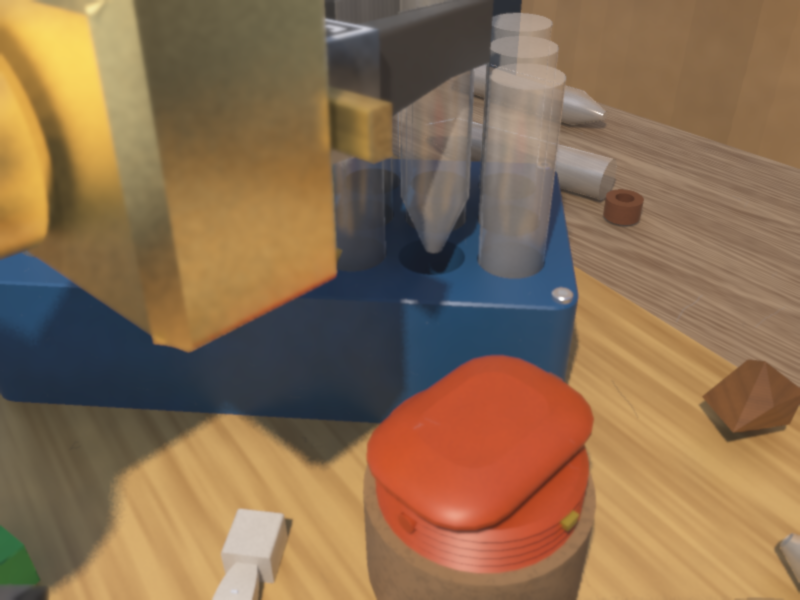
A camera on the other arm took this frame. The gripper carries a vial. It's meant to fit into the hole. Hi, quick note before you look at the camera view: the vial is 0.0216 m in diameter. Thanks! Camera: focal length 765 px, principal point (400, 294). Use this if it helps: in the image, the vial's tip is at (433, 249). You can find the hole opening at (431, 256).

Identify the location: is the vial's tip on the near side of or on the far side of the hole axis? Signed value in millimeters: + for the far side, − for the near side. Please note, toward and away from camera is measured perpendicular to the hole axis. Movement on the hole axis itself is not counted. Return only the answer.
-2.1
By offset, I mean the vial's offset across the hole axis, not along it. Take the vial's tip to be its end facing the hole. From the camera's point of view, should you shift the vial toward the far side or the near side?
The far side
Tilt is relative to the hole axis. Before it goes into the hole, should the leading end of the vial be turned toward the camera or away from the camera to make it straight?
away
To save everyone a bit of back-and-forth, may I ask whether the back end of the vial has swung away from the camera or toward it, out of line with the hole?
Away
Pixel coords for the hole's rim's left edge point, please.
(398, 255)
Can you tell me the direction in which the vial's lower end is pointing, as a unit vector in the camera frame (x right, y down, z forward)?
[0.00, 0.86, 0.52]
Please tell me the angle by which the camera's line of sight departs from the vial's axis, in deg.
62
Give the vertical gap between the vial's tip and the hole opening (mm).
4.3
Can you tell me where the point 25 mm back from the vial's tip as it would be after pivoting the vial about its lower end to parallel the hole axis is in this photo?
(435, 180)
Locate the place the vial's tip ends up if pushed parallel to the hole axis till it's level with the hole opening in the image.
(433, 259)
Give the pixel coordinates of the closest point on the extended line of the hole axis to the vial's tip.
(431, 245)
